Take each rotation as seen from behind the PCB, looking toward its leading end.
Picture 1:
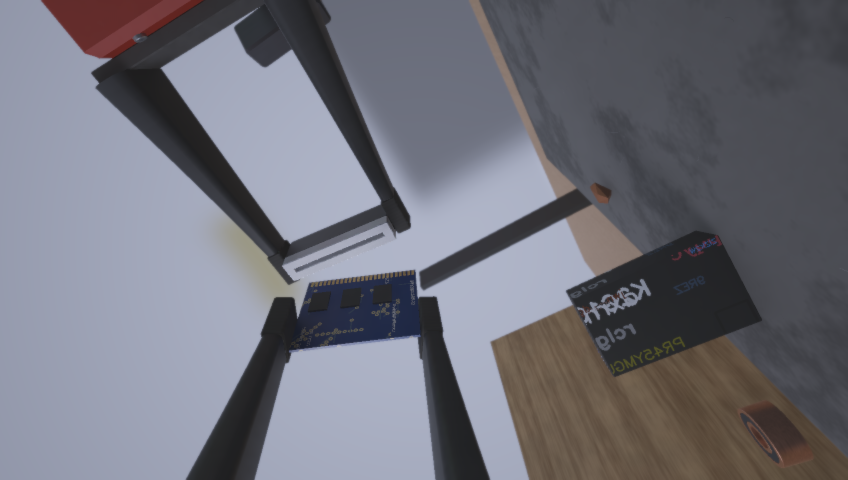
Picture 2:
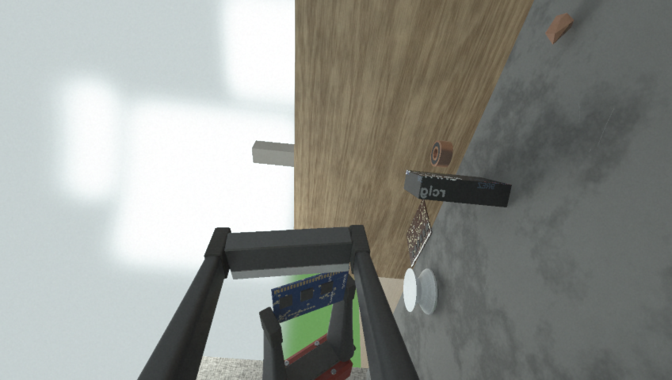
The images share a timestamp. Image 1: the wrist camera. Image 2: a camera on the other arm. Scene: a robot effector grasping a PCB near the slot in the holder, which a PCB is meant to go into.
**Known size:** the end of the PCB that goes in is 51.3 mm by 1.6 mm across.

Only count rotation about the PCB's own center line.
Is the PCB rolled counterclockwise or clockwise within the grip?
Counterclockwise

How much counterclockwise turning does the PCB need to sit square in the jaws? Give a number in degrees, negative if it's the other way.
-10
